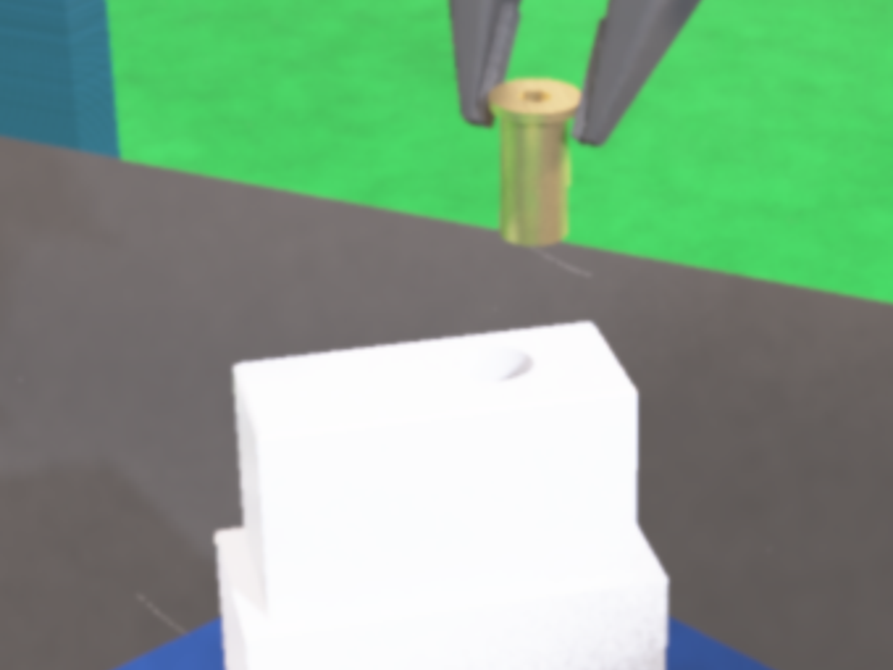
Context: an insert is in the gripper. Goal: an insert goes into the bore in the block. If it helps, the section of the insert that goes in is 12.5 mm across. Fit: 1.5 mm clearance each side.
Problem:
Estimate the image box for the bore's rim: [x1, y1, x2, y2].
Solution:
[454, 345, 535, 382]
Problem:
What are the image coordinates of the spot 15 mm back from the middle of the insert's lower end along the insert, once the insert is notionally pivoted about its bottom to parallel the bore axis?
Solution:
(532, 156)
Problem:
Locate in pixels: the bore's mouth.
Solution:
(494, 363)
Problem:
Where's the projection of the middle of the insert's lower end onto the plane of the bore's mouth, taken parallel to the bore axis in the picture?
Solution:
(534, 362)
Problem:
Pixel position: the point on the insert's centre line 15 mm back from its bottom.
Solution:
(534, 156)
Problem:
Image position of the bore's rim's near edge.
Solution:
(494, 382)
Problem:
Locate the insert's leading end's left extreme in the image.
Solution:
(499, 231)
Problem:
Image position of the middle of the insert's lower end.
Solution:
(533, 231)
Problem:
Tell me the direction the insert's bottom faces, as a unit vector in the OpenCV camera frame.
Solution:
[-0.03, 0.89, 0.46]
